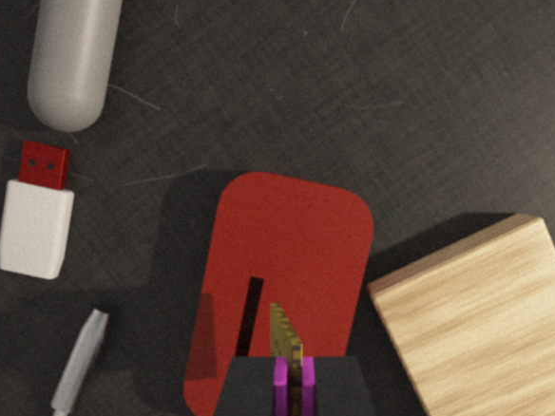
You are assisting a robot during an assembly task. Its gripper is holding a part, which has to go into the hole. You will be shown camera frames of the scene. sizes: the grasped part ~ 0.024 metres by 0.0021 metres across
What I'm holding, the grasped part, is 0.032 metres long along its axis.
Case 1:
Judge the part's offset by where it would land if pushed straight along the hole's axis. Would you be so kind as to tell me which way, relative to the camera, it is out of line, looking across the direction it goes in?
Away from the camera

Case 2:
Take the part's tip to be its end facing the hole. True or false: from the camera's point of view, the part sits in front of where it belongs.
False

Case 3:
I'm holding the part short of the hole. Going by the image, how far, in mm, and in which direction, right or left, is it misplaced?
8.4 mm, right

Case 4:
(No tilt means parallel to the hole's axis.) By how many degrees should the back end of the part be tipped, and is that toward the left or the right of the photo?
10.4°, toward the left.

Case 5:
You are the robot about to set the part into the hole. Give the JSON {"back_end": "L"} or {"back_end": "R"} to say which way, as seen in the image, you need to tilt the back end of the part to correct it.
{"back_end": "L"}

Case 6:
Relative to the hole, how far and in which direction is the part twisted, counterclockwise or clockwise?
It's twisted 12.2° counterclockwise.

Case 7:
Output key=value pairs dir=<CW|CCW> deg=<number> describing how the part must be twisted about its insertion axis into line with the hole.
dir=CW deg=12.2

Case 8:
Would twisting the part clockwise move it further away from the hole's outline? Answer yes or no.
No
